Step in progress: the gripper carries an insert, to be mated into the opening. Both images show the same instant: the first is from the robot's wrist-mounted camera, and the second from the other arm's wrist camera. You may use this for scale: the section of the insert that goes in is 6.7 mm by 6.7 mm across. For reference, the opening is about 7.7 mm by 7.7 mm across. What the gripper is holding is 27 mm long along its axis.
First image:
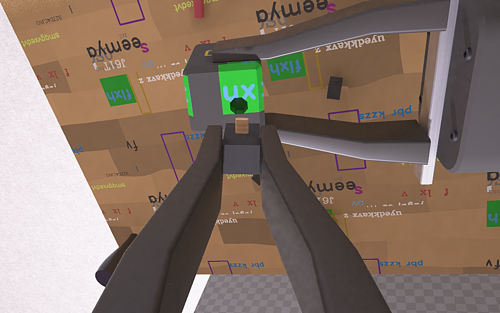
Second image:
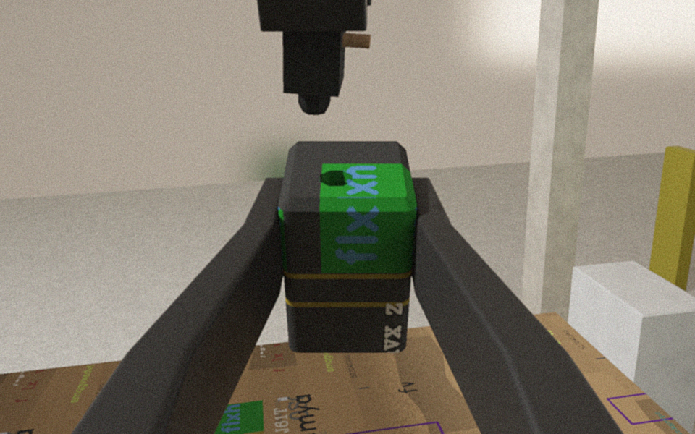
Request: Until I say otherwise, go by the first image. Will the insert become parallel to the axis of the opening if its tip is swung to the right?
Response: no
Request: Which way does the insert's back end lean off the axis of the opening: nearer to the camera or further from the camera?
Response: nearer
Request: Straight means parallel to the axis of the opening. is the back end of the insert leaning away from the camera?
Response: no
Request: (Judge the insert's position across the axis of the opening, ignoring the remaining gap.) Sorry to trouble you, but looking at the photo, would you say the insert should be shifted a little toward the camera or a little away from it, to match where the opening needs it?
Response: toward
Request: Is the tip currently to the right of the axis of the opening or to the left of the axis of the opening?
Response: right
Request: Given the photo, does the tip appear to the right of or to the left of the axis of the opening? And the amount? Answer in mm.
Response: right, 2.3 mm
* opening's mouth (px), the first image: [238, 106]
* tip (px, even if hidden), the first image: [243, 131]
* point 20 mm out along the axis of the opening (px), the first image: [238, 124]
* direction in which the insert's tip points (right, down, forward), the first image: [0.02, -0.42, 0.91]
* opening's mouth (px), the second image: [336, 178]
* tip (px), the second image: [314, 111]
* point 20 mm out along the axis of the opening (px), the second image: [335, 96]
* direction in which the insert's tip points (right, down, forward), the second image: [-0.05, 0.86, 0.52]
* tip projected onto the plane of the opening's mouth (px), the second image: [316, 181]
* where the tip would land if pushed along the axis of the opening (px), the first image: [243, 115]
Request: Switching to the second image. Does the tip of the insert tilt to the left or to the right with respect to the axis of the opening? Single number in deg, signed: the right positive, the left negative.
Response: -3
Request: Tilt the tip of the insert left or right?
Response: Right
